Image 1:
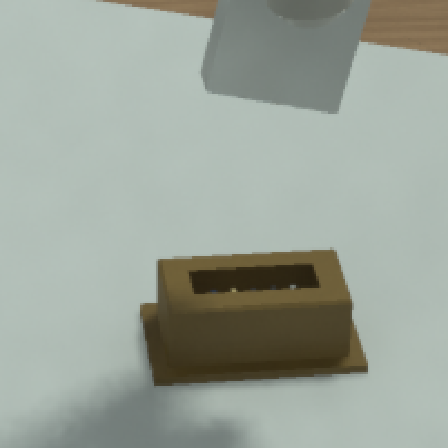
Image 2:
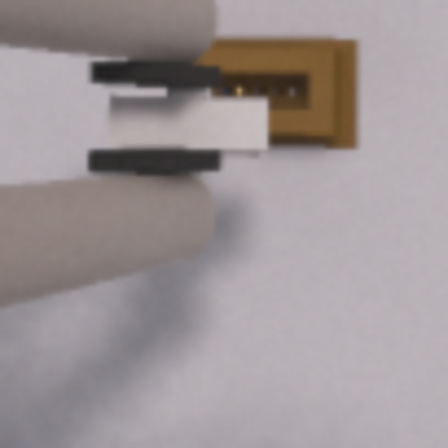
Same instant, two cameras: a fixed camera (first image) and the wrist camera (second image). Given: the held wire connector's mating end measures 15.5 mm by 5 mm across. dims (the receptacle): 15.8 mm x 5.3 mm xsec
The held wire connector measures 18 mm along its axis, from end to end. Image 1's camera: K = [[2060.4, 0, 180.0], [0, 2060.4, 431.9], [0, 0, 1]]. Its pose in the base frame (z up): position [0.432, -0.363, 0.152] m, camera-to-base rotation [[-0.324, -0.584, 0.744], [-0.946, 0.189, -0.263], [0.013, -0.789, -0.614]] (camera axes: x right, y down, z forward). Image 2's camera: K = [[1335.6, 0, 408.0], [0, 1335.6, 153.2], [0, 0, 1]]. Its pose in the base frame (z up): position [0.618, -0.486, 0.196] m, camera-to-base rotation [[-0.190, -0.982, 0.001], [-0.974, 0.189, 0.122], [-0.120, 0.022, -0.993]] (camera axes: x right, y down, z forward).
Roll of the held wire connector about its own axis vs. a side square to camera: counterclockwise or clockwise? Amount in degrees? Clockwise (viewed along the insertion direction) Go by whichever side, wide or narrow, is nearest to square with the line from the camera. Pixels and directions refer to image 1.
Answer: 16 degrees counterclockwise
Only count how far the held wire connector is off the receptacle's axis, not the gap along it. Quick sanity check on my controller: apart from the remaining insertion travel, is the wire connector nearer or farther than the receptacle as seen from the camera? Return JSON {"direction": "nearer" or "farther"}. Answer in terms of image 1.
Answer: {"direction": "nearer"}
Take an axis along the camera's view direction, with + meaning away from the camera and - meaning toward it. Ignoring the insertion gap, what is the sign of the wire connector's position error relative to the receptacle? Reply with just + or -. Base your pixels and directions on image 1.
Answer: -
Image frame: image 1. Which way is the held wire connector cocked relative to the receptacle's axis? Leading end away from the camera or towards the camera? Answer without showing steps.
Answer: Towards
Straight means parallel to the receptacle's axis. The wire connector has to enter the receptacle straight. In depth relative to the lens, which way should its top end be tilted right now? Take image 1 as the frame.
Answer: Toward the lens
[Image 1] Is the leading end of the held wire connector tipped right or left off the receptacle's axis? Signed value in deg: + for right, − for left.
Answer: -12
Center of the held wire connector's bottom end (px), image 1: x=268, y=95
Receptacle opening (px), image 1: x=254, y=278
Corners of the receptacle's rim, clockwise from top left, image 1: x=188, y=270, x=312, y=263, x=320, y=286, x=193, y=294
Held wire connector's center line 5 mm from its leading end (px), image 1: x=279, y=54
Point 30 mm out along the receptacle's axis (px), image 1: x=263, y=61
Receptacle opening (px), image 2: x=254, y=91
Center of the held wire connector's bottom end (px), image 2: x=195, y=135
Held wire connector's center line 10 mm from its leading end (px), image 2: x=192, y=128
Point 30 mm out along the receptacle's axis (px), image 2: x=196, y=85
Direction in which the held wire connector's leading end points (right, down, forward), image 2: [-0.12, 0.06, 0.99]
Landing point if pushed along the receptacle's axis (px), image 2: x=251, y=133
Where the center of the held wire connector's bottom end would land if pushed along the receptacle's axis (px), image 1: x=258, y=306
